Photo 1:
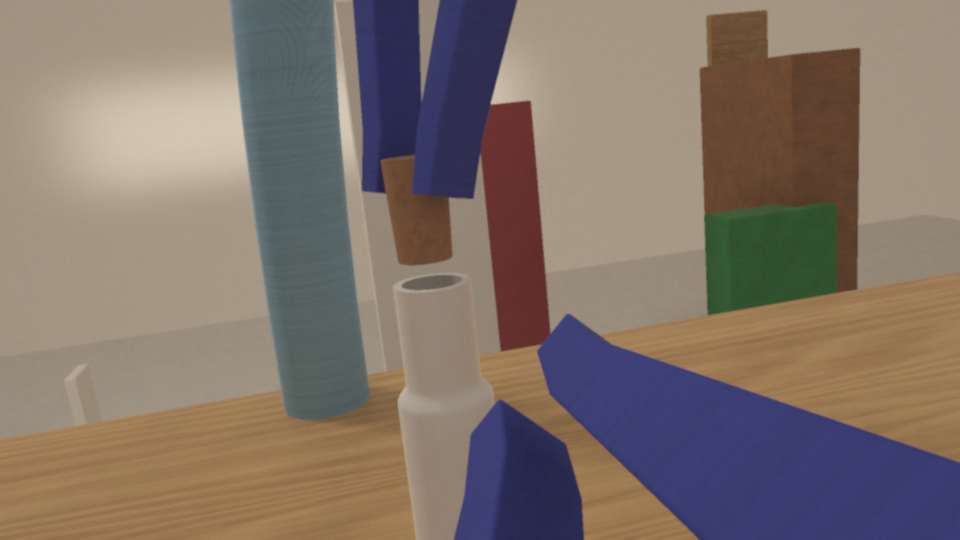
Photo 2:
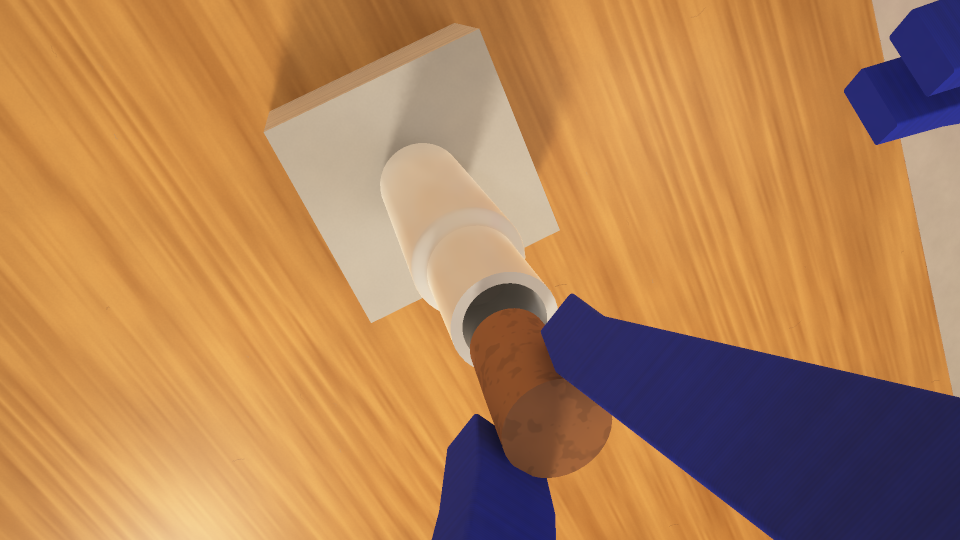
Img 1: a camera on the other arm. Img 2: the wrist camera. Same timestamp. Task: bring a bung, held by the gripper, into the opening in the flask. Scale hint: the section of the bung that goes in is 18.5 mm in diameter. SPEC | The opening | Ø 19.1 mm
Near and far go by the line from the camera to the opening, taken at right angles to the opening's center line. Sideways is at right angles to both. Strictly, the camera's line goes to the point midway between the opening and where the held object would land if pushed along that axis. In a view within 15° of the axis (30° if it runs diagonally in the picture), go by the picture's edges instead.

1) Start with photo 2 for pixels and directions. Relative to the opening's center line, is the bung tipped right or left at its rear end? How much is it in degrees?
0 degrees
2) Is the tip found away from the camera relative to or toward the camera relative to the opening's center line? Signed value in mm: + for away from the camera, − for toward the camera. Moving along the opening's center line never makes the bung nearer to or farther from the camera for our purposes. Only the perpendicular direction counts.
0.8
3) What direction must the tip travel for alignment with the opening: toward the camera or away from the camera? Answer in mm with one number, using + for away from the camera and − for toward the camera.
-0.8
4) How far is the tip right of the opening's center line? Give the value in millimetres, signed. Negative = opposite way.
-1.6
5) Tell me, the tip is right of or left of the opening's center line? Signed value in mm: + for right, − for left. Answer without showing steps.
-1.6
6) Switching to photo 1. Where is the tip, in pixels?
[425, 259]
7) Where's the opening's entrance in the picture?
[431, 282]
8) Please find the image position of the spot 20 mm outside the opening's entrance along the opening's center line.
[424, 218]
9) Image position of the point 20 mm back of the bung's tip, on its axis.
[417, 195]
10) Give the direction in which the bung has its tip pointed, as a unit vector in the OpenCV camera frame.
[0.10, 0.97, 0.22]
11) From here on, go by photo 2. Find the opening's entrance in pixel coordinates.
[505, 323]
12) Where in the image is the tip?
[509, 345]
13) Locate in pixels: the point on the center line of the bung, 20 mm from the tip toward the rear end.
[537, 394]
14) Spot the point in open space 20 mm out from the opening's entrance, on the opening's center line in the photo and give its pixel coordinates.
[531, 367]
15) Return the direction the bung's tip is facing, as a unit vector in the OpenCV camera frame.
[-0.21, -0.36, 0.91]
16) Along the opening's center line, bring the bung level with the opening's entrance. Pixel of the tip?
[500, 330]
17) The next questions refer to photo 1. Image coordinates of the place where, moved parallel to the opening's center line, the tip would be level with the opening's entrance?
[428, 281]
